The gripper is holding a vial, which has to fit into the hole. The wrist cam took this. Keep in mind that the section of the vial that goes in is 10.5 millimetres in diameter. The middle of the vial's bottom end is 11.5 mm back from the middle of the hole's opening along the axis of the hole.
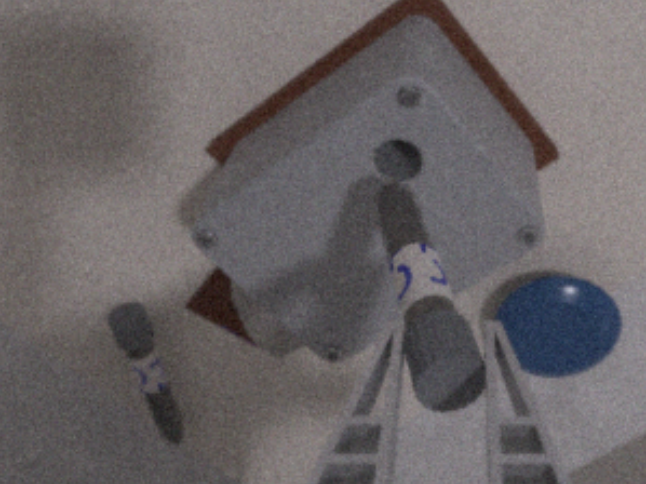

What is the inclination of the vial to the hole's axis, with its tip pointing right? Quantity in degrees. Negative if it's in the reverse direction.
-13
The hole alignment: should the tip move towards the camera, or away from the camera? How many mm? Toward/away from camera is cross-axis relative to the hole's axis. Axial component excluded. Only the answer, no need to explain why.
Away, 1 mm
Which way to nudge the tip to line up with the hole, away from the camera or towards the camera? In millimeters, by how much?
Away, 1 mm
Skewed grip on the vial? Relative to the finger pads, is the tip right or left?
Left
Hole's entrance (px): [397, 162]
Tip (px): [388, 182]
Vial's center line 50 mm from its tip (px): [428, 310]
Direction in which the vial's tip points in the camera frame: [-0.24, -0.49, 0.84]
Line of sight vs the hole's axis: 29°
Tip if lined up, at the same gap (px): [394, 185]
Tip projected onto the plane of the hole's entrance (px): [392, 159]
